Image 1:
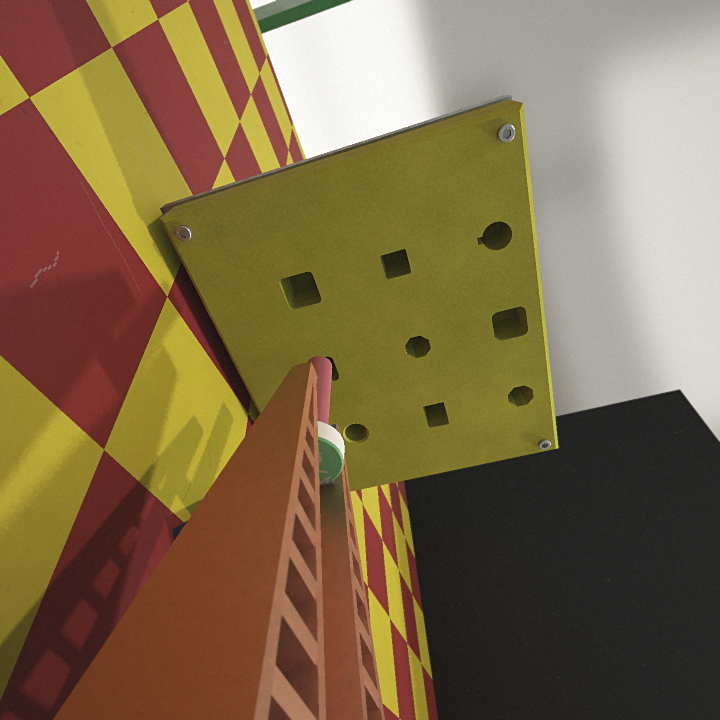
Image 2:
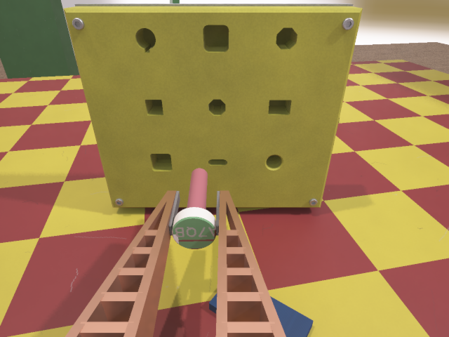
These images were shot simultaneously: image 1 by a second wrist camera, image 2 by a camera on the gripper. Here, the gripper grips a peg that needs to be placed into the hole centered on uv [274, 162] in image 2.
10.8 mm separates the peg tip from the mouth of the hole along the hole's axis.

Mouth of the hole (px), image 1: (356, 433)
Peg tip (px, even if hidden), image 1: (319, 365)
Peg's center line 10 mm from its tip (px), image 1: (317, 384)
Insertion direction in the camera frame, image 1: [0.00, -0.53, 0.85]
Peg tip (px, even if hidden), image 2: (199, 174)
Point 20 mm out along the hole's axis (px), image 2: (280, 184)
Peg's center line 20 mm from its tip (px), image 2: (197, 198)
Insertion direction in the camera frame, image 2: [0.00, -0.53, 0.85]
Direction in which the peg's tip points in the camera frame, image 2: [-0.02, -0.52, 0.85]
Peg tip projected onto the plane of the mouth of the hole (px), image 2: (201, 162)
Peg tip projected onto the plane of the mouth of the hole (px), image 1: (321, 347)
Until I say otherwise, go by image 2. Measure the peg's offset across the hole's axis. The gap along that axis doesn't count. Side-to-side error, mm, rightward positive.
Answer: -38.2 mm
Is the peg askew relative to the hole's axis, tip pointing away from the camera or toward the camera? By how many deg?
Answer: 0°
